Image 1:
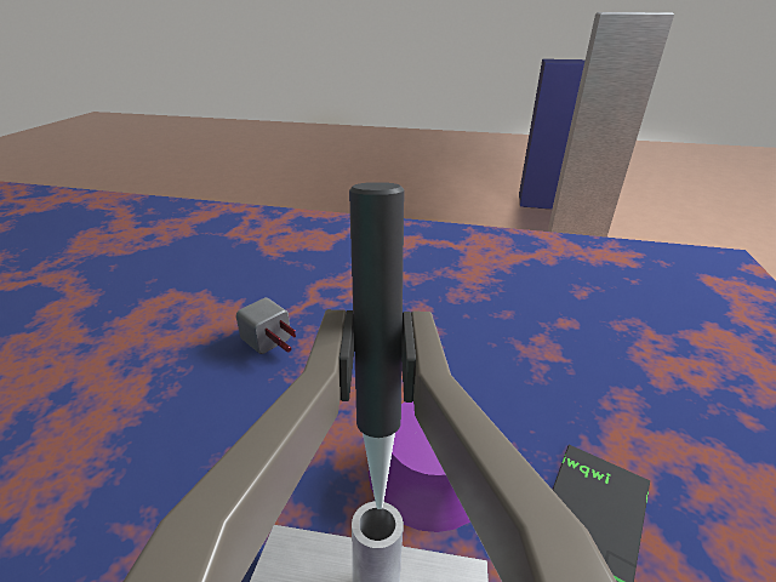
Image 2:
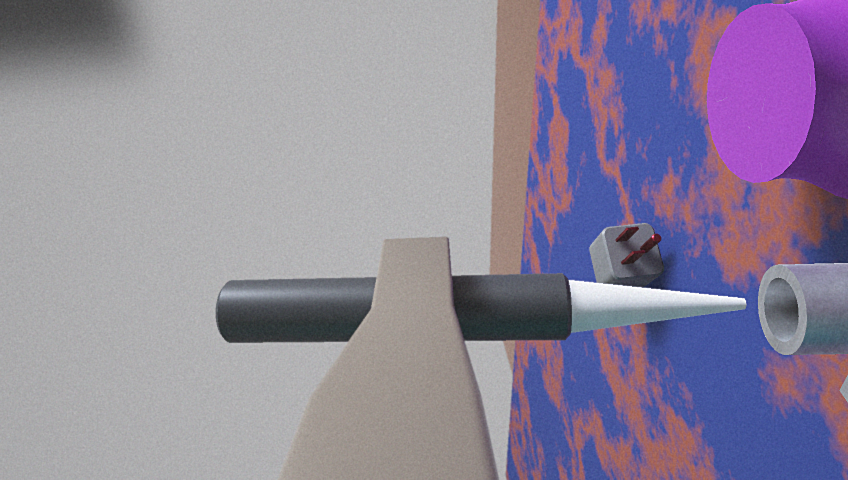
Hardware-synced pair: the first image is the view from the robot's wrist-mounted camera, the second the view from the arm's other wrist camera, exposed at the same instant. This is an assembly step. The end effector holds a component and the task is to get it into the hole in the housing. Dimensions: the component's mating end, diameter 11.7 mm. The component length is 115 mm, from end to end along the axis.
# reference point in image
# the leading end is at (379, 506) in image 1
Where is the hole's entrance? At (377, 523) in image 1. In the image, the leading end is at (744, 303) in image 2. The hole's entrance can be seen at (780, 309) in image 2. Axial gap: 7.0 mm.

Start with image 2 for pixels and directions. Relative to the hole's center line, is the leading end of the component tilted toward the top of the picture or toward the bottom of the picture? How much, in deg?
0°
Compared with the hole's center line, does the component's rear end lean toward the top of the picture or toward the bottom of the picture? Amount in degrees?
0°
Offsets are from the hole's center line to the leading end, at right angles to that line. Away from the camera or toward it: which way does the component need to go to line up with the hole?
toward
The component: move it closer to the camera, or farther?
Closer
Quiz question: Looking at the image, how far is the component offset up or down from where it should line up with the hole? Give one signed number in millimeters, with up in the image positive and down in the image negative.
+1.4 mm
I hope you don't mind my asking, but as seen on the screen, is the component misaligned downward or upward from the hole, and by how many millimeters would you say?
Upward, 1.4 mm
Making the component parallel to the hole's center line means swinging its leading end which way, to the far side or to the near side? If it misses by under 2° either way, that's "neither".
far side
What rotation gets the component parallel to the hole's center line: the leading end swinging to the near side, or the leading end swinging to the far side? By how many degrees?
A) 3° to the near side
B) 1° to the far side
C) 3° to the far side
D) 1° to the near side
C
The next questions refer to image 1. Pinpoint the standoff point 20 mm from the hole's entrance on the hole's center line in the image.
(378, 484)
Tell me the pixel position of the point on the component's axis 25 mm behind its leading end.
(379, 452)
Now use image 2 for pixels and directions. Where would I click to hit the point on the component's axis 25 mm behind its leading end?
(623, 305)
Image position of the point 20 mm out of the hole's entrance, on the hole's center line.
(683, 311)
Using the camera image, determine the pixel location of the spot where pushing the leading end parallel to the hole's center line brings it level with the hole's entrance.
(777, 303)
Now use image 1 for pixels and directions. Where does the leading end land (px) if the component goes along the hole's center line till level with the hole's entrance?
(379, 519)
